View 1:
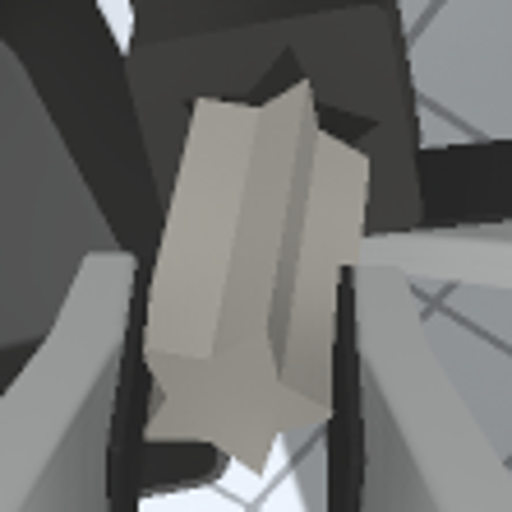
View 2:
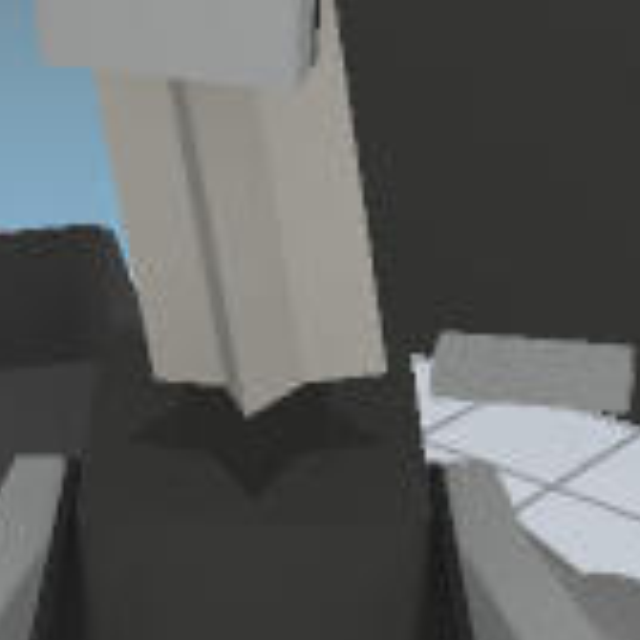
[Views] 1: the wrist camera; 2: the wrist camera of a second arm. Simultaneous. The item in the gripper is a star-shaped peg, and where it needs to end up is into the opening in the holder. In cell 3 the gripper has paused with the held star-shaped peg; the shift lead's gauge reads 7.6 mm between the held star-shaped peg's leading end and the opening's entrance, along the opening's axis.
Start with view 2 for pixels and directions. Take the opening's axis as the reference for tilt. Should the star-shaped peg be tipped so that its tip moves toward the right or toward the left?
Its tip should move toward the left.
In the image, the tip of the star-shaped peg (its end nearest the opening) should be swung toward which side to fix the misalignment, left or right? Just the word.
left
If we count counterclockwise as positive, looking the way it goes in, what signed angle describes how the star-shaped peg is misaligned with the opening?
-14°
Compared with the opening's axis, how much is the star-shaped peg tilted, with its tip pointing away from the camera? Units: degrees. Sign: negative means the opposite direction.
-8
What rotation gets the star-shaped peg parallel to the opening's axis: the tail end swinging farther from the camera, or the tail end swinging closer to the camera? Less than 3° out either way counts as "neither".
closer
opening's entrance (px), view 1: [277, 140]
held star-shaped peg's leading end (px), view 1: [274, 150]
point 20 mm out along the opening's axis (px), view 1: [275, 209]
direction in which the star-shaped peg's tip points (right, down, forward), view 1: [0.14, -0.71, 0.69]
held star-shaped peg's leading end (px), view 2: [277, 359]
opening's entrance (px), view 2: [255, 417]
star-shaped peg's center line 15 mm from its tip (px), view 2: [255, 225]
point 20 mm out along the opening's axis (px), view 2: [257, 253]
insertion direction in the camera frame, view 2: [0.00, 0.77, 0.64]
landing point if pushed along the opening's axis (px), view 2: [276, 418]
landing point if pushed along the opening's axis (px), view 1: [275, 125]
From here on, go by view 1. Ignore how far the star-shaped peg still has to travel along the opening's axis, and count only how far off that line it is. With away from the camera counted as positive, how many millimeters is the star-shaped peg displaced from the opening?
-2 mm
